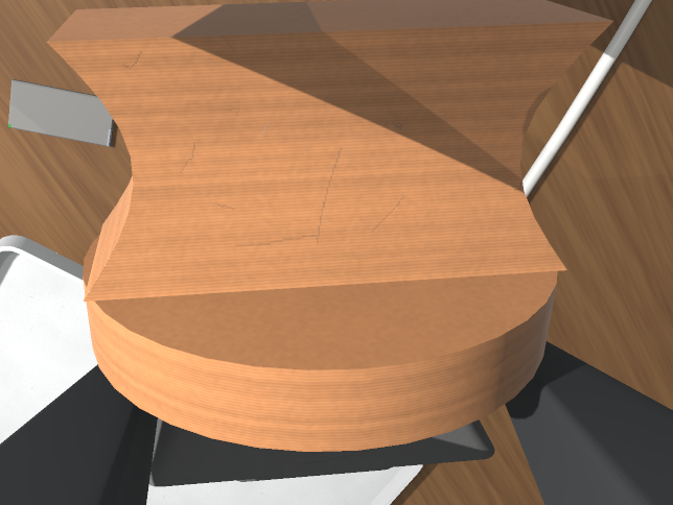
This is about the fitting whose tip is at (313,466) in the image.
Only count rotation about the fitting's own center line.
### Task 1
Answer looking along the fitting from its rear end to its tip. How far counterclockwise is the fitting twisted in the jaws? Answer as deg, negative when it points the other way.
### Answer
4.6

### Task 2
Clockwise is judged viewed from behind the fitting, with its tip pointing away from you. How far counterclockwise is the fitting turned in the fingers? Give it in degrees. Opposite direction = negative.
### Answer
4.6

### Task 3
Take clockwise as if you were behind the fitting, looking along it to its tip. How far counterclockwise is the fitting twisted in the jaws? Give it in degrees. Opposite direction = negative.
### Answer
4.6
